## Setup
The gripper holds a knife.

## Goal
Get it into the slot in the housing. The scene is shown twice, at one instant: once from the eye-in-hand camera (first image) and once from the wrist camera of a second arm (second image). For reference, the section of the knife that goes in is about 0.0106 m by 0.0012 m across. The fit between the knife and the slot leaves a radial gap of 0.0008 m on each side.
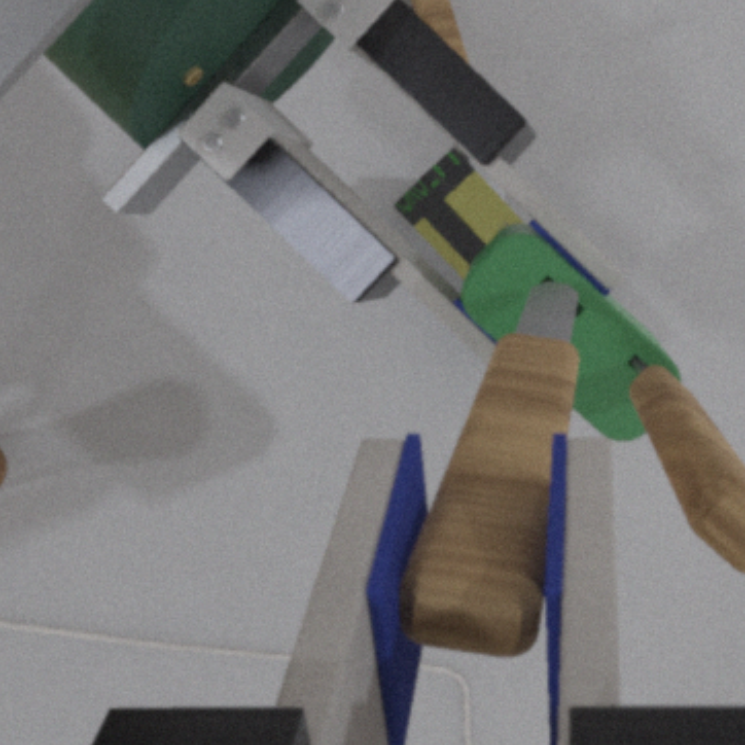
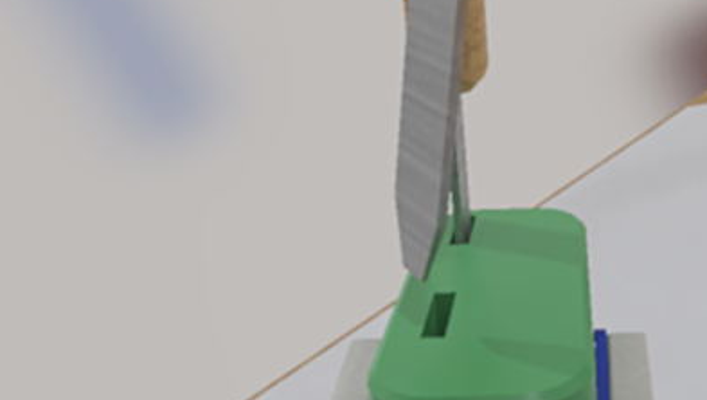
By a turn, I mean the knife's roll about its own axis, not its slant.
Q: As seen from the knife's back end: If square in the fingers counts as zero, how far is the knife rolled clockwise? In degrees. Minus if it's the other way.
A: 8

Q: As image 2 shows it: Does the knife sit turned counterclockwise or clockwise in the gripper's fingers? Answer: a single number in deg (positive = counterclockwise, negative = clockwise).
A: -8

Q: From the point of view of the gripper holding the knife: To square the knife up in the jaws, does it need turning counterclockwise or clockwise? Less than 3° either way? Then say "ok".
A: counterclockwise
